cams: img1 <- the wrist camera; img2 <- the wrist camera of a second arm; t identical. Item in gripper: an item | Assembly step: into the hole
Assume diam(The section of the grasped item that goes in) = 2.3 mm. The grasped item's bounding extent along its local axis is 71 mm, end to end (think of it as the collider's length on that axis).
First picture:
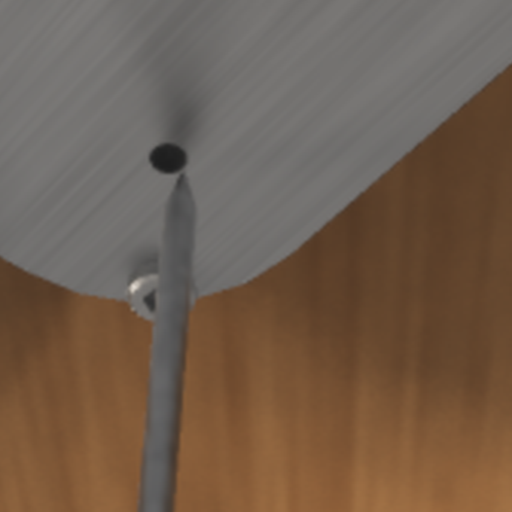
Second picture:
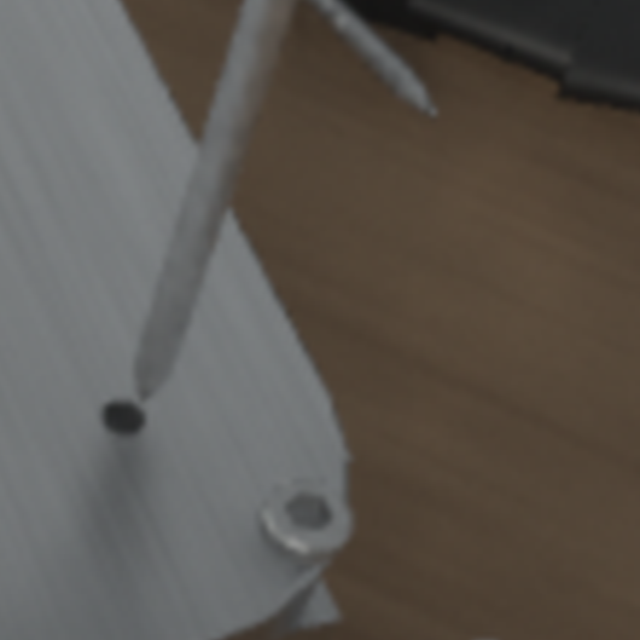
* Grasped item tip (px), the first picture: (183, 174)
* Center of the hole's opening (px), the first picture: (168, 158)
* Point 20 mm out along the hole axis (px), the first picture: (163, 380)
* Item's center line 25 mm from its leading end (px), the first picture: (159, 470)
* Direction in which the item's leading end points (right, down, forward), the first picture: [0.02, -0.87, 0.49]
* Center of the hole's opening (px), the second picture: (123, 417)
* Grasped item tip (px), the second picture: (142, 400)
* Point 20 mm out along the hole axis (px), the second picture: (186, 177)
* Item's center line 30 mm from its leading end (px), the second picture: (258, 39)
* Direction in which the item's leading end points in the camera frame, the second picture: [-0.06, 0.50, 0.87]
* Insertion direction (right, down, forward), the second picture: [-0.05, 0.55, 0.83]
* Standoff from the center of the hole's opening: 0.9 mm
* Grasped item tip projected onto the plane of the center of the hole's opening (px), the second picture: (139, 410)
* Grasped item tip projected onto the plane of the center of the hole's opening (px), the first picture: (183, 164)
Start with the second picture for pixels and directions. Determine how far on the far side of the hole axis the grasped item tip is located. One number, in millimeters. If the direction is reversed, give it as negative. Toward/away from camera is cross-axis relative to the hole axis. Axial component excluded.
0.8
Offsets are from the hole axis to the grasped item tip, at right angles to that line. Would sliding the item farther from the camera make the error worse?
Yes
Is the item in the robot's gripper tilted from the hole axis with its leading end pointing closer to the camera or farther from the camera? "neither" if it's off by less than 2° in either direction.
Farther
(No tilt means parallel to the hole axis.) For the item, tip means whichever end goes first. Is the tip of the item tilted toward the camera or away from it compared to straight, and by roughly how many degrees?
Away from the camera, 3°
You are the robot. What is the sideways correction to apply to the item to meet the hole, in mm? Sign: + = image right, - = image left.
-0.8 mm
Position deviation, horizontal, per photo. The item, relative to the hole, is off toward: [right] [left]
Right
